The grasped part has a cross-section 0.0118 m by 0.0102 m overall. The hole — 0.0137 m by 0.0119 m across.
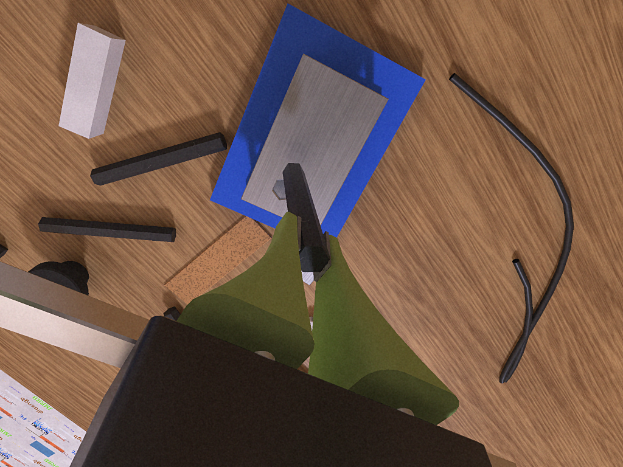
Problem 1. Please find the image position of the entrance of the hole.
[284, 189]
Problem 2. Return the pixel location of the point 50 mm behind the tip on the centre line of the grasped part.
[301, 208]
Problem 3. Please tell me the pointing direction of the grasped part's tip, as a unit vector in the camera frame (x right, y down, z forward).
[-0.11, -0.44, 0.89]
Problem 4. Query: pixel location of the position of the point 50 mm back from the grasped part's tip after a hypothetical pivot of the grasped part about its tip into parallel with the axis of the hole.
[288, 203]
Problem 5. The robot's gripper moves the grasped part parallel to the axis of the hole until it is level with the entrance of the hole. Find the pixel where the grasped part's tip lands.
[294, 163]
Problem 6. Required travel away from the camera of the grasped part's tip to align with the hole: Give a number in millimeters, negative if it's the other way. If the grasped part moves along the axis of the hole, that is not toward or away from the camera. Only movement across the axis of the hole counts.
+17.5
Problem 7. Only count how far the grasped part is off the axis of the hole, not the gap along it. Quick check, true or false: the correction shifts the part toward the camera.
False
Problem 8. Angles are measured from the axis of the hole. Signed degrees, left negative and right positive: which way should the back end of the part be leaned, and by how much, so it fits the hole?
-7°
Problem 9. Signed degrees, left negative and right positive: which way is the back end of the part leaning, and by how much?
+7°
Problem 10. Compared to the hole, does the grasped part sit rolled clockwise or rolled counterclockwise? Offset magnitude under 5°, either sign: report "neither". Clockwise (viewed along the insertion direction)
clockwise
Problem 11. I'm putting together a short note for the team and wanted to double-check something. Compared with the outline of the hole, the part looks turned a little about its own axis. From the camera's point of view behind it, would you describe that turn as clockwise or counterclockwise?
Clockwise
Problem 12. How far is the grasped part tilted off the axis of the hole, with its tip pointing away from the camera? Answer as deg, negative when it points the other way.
-1
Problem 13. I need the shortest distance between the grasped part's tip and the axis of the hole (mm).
17.8 mm
